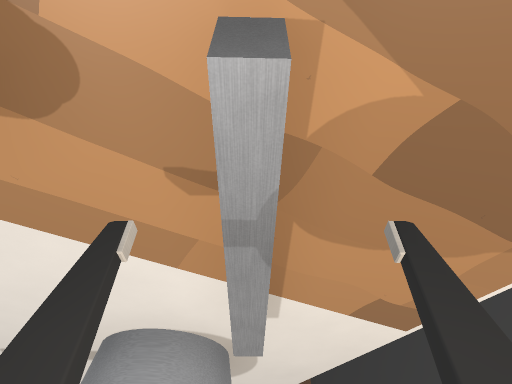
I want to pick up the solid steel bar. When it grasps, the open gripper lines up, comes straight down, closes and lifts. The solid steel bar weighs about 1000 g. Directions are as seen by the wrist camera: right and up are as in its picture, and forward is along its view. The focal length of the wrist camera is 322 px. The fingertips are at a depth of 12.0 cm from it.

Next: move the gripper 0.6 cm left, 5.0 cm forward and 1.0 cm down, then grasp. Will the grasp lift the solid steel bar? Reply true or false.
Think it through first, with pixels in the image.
Open fingertips: (159, 234) and (335, 234)
Their height above the table: 0.5 cm
Way in: clear.
The fingers overlap it by 2.6 cm from their tips.
Width at the pads: 2.0 cm
Once gripped, the pads press on it head-on.
Weight: about 1000 g
Center of mass: (249, 252), 0.1 cm horizontally from the middle of where it's gripped
The pads can hold that.
Answer: true

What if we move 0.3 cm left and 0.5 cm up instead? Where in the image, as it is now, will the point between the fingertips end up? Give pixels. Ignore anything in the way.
(250, 211)

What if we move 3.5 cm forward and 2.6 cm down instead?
(259, 272)
